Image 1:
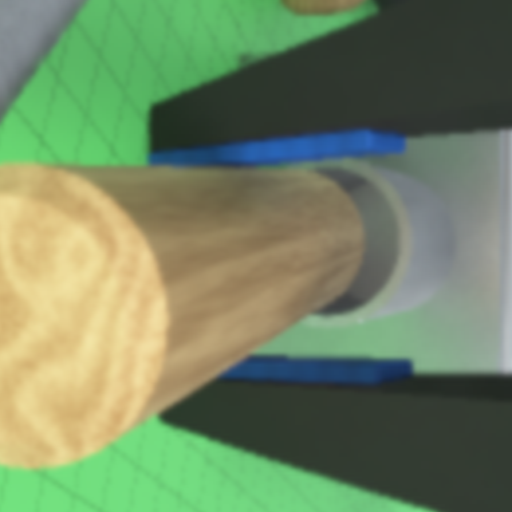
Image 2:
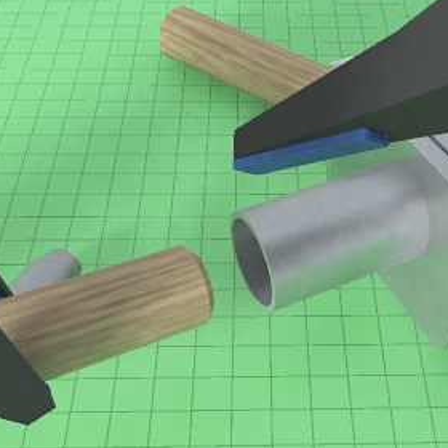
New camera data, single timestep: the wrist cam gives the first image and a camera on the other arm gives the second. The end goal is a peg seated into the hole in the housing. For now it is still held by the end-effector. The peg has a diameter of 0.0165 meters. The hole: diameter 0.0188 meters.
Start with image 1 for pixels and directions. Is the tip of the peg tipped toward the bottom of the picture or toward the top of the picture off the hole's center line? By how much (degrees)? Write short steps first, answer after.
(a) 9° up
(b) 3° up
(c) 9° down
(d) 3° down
Tip at (296,239)
50 mm back along its center line: (178,272)
If it were straight, that would be at (118,234)
The difference has a component of 38.4 px toward the bottom of the picture
At about 12.84 px/mm, that's 38.4 / 12.84 = 3.0 mm
Its tail end leans asin(3.0 / 50) = 3° that way, so its tip points toward the top of the picture
=> b

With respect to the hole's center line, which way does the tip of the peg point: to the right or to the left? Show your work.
Tip at (296,239)
50 mm back along its center line: (178,272)
If it were straight, that would be at (118,234)
The difference has a component of 58.3 px to the right
At about 11.8 px/mm, that's 58.3 / 11.8 = 4.9 mm
Its tail end leans asin(4.9 / 50) = 6° that way, so its tip points to the left
=> left
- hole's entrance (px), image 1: (326,241)
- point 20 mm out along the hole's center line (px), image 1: (280,240)
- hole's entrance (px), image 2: (251,262)
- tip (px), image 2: (199,282)
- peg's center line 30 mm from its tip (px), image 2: (50,332)
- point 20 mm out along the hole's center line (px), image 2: (158,295)
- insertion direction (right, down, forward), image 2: [0.89, -0.34, 0.31]
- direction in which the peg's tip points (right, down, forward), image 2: [0.85, -0.31, 0.42]
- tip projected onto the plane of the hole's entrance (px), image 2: (251,264)
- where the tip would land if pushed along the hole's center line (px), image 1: (321,240)

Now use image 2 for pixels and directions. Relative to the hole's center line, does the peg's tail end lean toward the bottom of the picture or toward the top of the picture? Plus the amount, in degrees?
up, 1°
